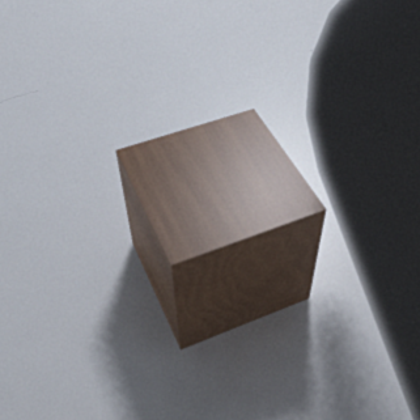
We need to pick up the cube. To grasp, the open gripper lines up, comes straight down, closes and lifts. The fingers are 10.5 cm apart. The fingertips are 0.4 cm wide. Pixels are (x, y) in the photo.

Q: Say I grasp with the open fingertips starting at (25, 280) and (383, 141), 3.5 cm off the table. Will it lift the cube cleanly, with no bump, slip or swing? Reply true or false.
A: true
